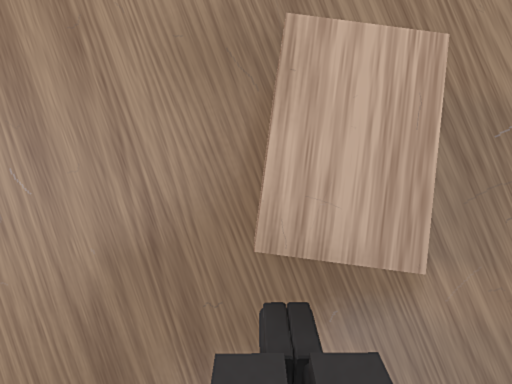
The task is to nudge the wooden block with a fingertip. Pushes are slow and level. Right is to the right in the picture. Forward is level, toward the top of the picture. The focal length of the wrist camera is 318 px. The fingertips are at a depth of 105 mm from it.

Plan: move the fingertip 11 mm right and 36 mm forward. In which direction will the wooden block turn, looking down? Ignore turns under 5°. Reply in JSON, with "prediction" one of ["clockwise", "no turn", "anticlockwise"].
{"prediction": "no turn"}

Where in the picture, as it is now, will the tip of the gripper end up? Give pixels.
[318, 214]

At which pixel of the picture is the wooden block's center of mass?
[332, 155]

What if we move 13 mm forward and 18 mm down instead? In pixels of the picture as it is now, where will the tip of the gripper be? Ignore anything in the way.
[280, 273]

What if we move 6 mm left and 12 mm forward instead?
[267, 287]
